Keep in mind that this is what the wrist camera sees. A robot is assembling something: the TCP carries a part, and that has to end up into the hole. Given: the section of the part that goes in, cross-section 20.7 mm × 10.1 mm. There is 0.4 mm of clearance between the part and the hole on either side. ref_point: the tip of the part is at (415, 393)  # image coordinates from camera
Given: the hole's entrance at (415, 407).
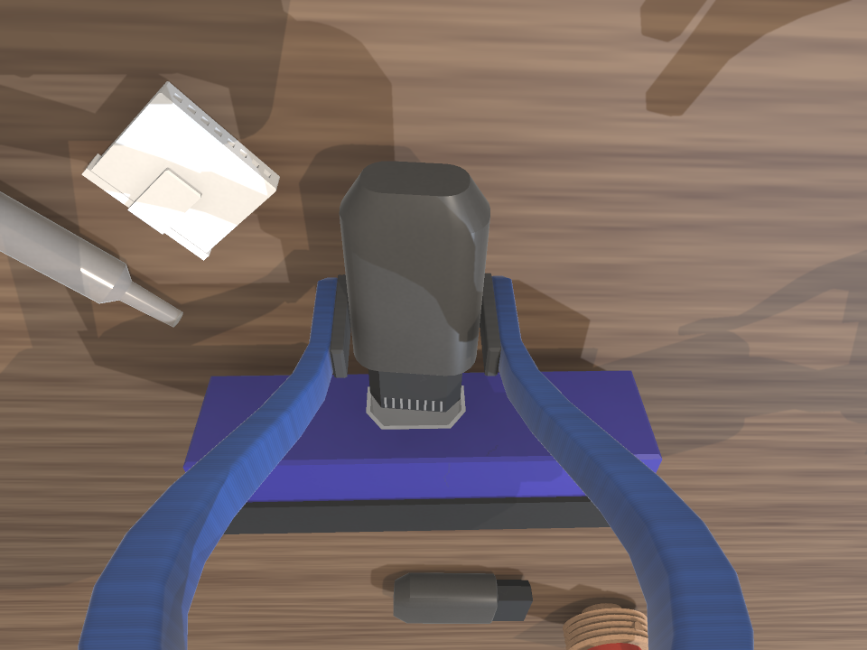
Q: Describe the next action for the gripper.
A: Twist the part 6° counterclockwise, as seen from its tail end. Then guide it straight in.

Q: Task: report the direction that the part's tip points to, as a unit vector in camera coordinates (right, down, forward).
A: [-0.01, 0.71, 0.70]

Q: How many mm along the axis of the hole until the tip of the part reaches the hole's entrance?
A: 5.2 mm

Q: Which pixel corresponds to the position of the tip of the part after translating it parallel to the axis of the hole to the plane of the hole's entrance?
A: (415, 407)

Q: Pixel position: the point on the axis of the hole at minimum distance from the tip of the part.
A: (415, 392)
